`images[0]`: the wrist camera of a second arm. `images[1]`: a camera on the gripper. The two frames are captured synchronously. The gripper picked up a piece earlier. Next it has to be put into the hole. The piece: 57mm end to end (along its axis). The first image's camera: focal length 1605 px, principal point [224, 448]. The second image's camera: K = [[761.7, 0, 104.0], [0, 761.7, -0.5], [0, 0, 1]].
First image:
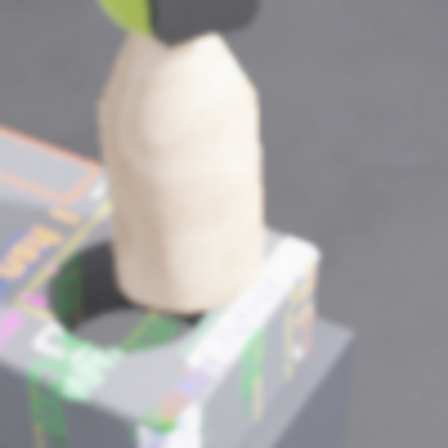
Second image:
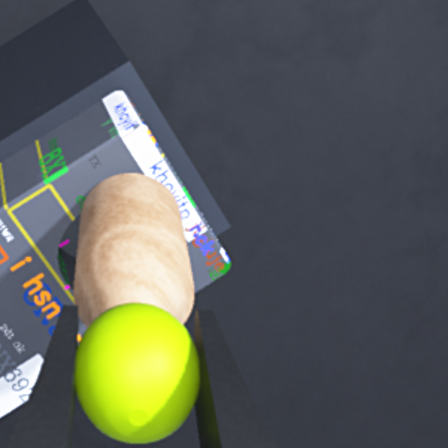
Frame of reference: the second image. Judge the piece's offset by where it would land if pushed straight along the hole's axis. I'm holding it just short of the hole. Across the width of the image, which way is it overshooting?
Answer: To the right.
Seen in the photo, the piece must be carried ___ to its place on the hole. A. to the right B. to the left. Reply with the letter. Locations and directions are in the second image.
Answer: B
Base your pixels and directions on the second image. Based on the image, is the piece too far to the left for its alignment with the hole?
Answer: No
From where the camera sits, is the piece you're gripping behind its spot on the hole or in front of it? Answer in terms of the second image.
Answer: In front
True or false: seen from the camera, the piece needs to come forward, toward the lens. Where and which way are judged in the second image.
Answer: False
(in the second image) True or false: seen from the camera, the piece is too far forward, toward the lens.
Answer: True
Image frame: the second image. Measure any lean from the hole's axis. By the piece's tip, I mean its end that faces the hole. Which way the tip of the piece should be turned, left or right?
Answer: It should be turned to the left.
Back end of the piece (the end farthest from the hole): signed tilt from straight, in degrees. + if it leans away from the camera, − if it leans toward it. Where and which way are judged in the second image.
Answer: -6°
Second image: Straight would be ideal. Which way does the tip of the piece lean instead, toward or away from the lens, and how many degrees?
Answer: Away from the lens, 6°
